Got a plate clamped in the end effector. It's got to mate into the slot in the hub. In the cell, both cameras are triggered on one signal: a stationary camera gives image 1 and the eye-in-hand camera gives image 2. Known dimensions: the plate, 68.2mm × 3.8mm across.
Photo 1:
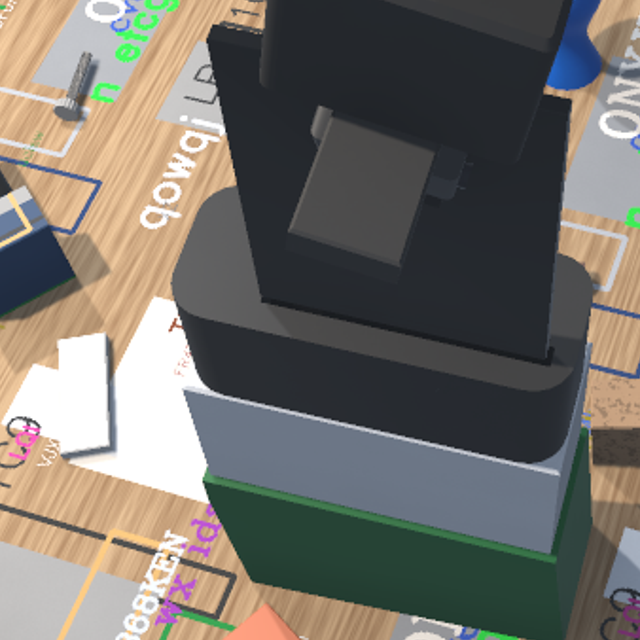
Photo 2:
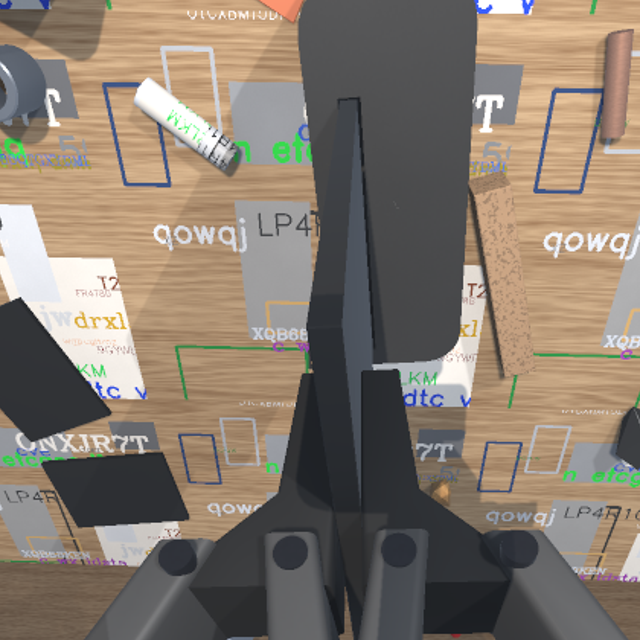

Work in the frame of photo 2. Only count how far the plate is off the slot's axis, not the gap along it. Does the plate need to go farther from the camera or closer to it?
Farther from the camera, by 0.7 mm.
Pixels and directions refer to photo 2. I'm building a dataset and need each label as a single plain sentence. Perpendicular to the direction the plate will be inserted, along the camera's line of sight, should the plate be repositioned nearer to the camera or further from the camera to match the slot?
It should be repositioned further from the camera.
